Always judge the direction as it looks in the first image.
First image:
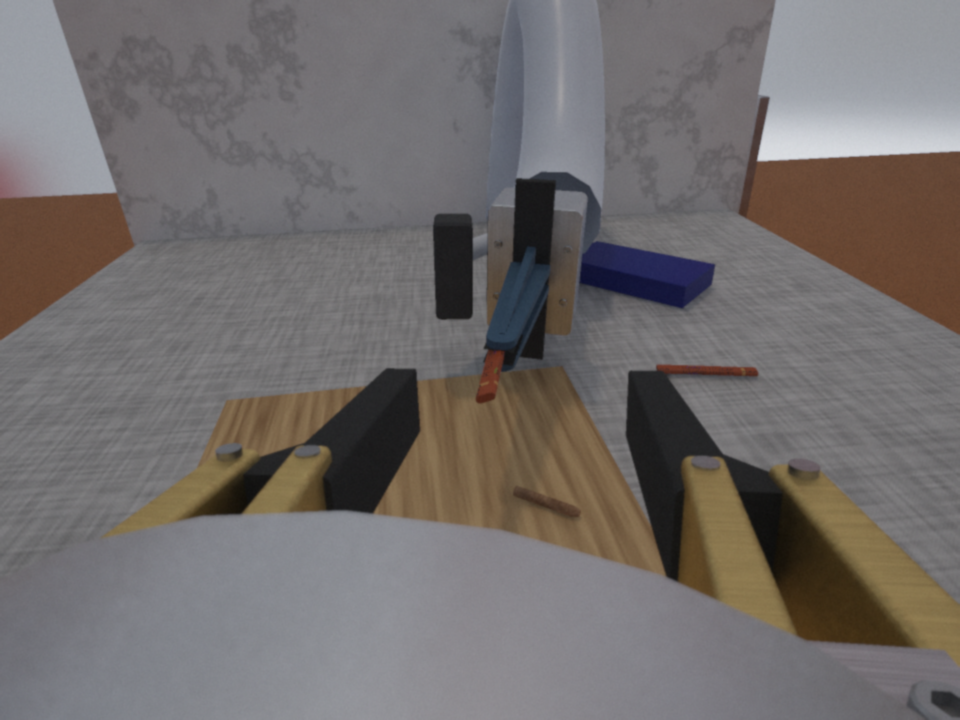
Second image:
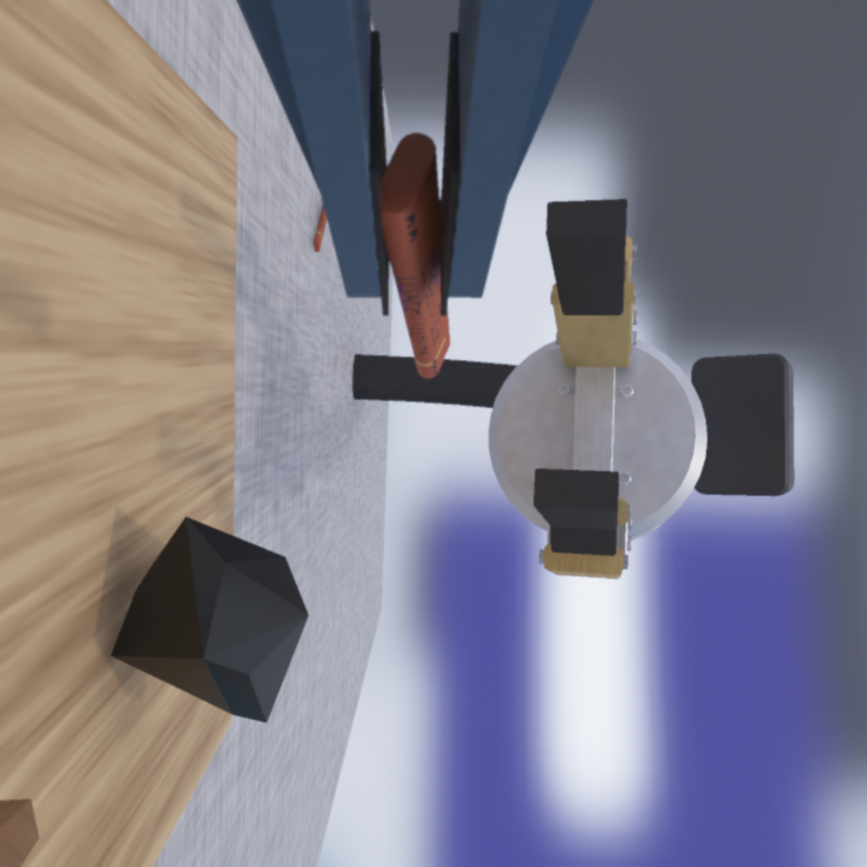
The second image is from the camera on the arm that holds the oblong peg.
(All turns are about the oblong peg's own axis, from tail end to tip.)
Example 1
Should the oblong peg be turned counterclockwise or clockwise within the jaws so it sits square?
clockwise
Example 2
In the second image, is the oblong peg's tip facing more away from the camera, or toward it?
away
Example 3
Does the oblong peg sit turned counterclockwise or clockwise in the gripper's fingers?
counterclockwise
